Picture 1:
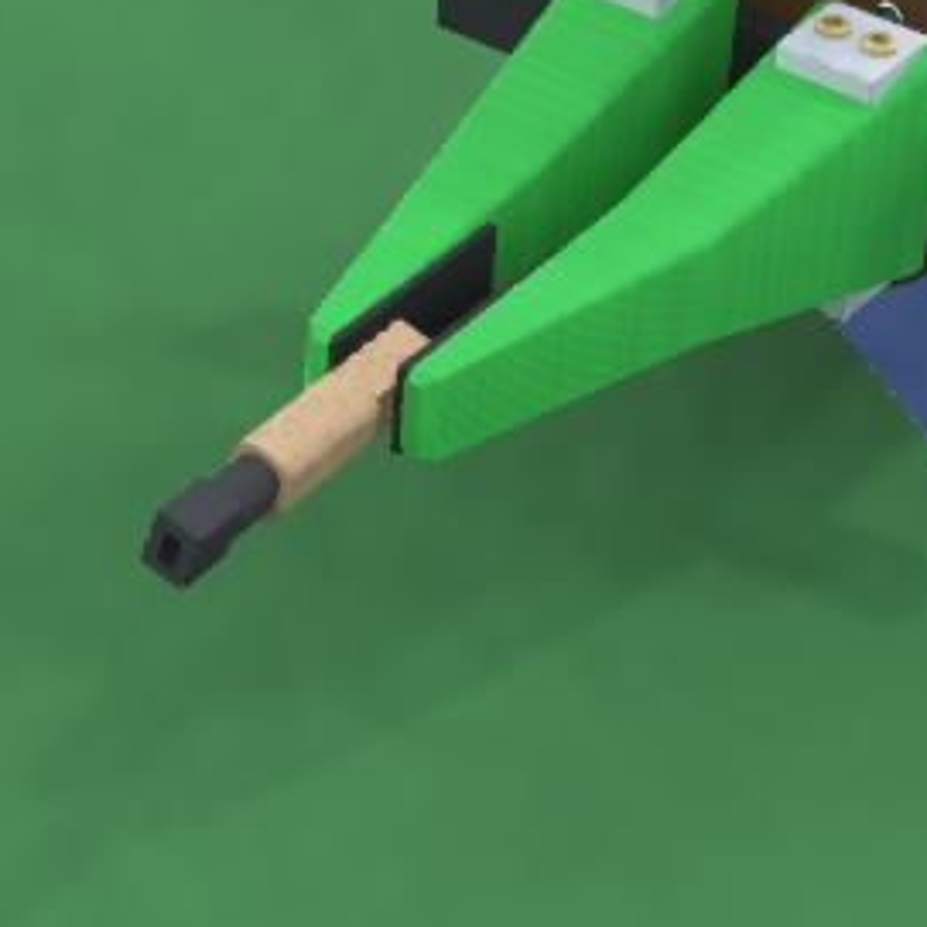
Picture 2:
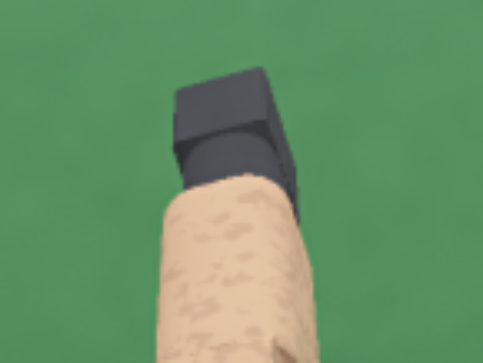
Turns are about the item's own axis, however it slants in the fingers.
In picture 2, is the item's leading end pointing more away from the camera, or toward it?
Away

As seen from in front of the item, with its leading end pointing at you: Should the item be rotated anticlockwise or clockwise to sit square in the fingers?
Anticlockwise
